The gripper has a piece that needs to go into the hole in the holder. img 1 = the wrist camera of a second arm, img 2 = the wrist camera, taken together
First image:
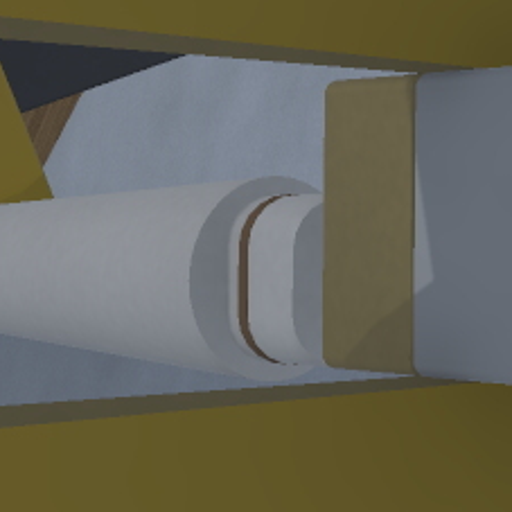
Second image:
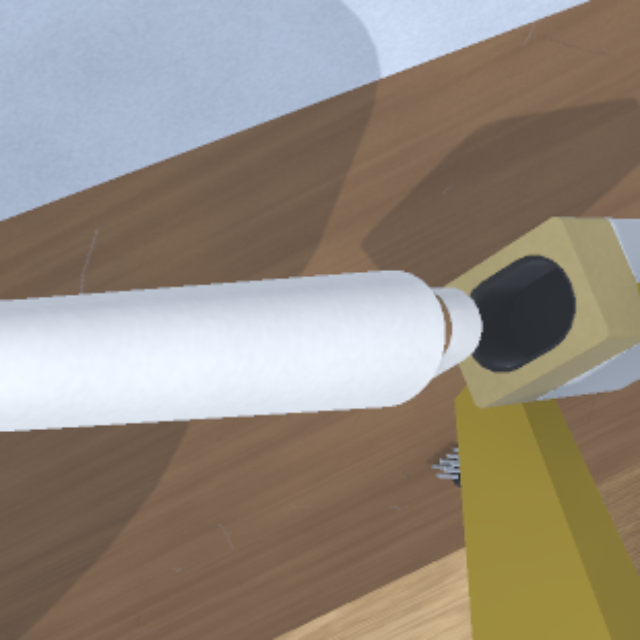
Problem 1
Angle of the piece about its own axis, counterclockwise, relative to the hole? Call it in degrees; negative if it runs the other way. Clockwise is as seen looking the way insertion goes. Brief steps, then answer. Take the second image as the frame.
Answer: Across its tip, its midline runs from (424, 303) to (450, 367)
Matched to the hole, that would run from (424, 303) to (450, 367)
So it's rolled about 0°
So: 0

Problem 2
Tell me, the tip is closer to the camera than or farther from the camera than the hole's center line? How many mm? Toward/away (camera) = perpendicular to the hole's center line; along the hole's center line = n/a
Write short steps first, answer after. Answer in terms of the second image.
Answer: The second image: tip at (437, 335), hole at (517, 314)
The first image: tip at (341, 281), hole at (419, 224)
Let g be the gap along the axis, d the offset away from the second image's camera, and s the offset downward in the second image
s ≈ 1.4 mm
In the second image it looks 7.0 mm out along the axis: 0.57 g + 0.82 d - 0.01 s = 7.0
In the first image it looks 4.4 mm out along the axis: 0.56 g - 0.32 d + 0.76 s = 4.4
Solving: g = 7.8 mm, d = 3.2 mm
So: farther, 3.2 mm
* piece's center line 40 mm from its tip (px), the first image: (28, 269)
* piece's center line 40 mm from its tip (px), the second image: (69, 361)
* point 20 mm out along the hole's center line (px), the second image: (372, 323)
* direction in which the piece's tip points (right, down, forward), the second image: [0.65, -0.08, 0.76]
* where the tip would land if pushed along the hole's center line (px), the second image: (489, 331)
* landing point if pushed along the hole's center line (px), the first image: (418, 284)
